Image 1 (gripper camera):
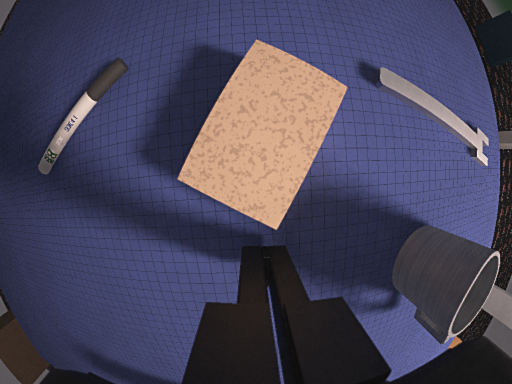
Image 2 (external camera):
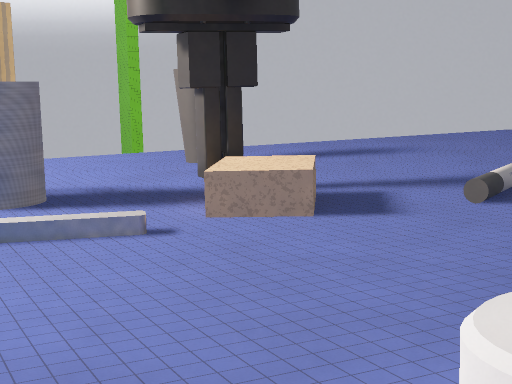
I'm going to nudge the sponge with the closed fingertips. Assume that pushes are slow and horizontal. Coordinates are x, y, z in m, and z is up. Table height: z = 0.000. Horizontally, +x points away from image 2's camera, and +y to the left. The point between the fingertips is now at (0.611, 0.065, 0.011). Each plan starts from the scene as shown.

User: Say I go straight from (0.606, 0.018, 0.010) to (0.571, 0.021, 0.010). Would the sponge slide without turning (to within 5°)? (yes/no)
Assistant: yes

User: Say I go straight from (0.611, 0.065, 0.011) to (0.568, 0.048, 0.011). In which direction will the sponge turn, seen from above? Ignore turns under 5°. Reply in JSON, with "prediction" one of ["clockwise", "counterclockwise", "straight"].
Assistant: {"prediction": "straight"}

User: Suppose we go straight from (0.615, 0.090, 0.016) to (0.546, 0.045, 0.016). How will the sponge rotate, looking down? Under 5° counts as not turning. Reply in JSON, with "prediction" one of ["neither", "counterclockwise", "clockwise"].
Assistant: {"prediction": "clockwise"}

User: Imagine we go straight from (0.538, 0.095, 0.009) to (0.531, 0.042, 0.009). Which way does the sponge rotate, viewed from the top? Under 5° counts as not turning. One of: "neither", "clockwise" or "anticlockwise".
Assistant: neither

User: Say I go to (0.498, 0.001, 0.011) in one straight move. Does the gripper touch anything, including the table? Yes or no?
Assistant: Yes

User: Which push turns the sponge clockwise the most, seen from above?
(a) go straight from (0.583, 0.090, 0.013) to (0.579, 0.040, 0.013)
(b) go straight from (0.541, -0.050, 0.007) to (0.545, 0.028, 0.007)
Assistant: (a)

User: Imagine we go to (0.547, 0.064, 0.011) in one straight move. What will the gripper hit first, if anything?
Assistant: The sponge

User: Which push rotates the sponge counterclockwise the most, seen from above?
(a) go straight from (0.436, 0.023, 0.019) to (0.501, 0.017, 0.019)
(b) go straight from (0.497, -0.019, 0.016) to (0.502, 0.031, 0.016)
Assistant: (a)
